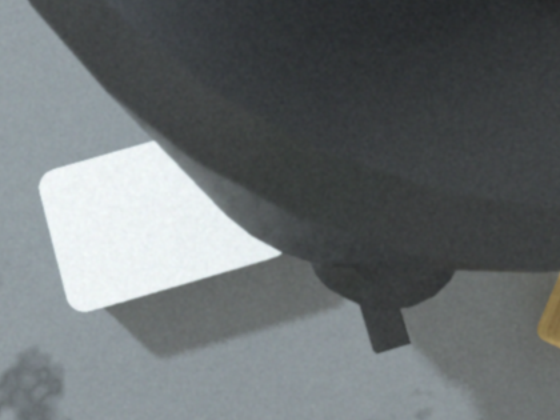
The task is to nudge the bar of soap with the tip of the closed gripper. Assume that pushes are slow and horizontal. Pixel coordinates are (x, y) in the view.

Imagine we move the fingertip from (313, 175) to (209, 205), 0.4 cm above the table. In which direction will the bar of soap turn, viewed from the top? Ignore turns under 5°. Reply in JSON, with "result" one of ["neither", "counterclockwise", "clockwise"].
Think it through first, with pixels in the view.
In the view, it goes mostly left.
The center of mass is at (170, 216). Projected to the push's height, it's at (174, 218).
The push's line passes through the center of mass.
Pushing left, through the center of mass, slides it with almost no turn.
Answer: {"result": "neither"}
